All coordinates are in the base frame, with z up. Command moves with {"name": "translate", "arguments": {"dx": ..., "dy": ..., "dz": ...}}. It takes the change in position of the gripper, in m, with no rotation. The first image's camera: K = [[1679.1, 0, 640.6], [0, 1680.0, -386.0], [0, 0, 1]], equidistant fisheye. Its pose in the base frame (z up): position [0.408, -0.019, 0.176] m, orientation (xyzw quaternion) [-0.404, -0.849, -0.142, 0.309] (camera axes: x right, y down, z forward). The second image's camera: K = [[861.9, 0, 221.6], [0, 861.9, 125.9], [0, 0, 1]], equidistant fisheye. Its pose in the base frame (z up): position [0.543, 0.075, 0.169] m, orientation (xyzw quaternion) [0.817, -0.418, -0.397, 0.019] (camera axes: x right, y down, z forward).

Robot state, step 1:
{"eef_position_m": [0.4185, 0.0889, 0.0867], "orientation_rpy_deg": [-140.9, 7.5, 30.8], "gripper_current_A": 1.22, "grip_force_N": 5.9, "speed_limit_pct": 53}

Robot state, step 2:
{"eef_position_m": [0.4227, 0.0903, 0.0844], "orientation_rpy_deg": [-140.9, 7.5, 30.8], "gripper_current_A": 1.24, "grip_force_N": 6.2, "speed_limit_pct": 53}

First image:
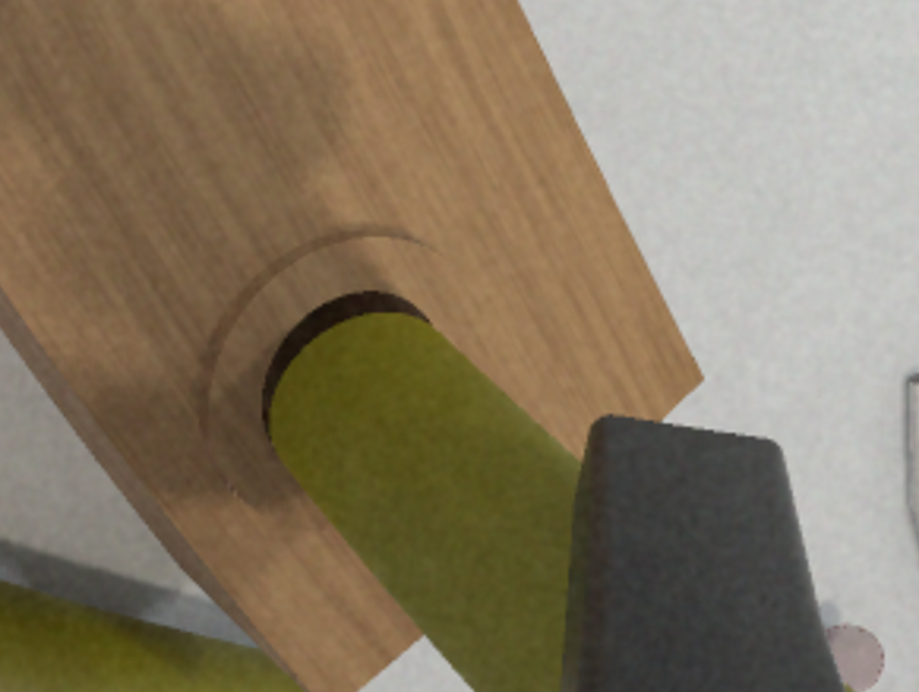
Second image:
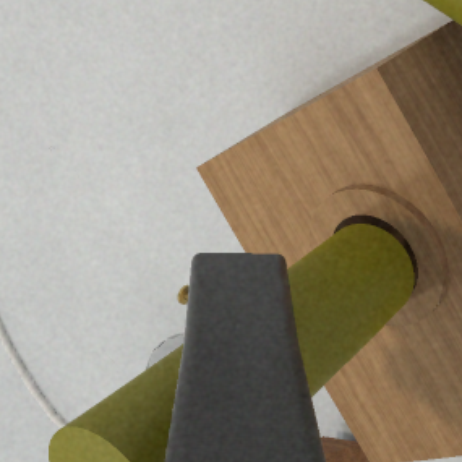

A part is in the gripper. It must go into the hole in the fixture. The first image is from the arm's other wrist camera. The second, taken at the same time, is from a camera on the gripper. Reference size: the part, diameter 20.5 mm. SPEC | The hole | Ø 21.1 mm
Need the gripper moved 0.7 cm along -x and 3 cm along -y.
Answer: {"name": "translate", "arguments": {"dx": -0.0070, "dy": -0.0300, "dz": 0.0000}}
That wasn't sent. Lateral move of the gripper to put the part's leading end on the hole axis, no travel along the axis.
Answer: {"name": "translate", "arguments": {"dx": -0.0005, "dy": 0.0009, "dz": 0.0000}}
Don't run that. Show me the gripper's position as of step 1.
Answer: [0.4185, 0.0889, 0.0867]
